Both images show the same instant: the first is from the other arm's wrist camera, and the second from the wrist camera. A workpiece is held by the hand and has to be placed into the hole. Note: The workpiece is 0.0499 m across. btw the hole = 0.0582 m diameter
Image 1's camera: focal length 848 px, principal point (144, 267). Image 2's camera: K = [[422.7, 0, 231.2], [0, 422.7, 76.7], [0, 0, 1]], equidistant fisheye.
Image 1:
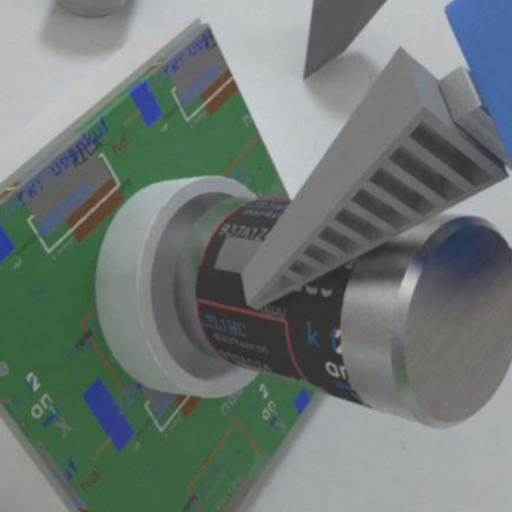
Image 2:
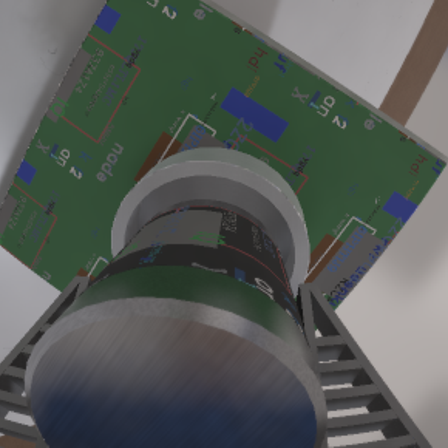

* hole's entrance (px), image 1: (219, 286)
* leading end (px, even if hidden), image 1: (233, 278)
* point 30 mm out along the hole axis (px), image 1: (299, 287)
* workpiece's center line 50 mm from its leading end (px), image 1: (365, 304)
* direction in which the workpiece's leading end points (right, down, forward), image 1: [-0.59, -0.12, 0.80]
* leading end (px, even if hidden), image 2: (205, 271)
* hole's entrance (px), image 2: (207, 257)
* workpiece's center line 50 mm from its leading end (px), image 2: (187, 348)
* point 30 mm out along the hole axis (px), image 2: (193, 306)
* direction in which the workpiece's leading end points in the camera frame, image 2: [0.02, 0.10, 1.00]
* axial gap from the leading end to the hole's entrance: 0.5 cm
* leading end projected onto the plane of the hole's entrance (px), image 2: (207, 264)
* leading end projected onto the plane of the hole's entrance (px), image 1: (221, 278)
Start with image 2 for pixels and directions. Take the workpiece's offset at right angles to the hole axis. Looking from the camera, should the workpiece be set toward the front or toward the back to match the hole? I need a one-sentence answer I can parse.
It should be set toward the front.
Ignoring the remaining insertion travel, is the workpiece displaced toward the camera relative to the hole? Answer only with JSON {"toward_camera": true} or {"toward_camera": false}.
{"toward_camera": false}
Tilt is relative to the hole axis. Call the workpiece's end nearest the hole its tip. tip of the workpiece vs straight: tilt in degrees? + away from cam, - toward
+10°
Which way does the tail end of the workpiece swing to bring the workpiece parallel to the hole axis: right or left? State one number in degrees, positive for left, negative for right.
1
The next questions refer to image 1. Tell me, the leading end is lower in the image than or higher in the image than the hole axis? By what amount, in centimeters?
higher, 0.3 cm
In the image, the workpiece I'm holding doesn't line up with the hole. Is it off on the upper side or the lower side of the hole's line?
upper
